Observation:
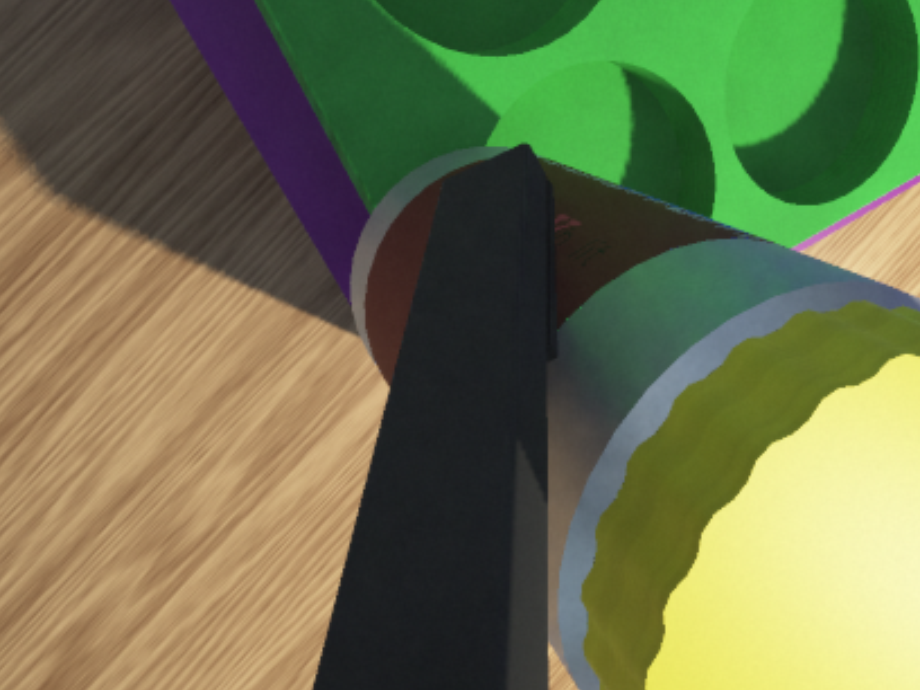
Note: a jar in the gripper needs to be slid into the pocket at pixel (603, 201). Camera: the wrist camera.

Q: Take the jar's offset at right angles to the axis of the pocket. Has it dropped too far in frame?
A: Yes

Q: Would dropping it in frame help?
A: No

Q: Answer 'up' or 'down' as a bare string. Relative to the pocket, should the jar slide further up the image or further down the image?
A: up

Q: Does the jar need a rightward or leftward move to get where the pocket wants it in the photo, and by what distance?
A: Rightward, 27.8 mm
